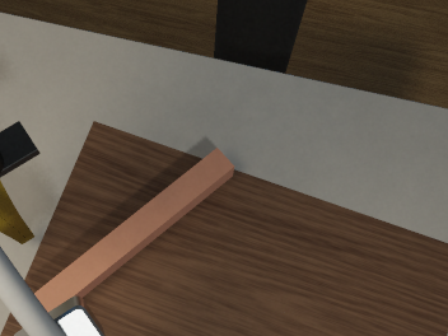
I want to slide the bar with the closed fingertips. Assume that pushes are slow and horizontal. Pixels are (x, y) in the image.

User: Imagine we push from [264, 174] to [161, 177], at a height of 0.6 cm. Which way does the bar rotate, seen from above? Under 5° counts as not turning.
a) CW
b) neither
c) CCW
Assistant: c
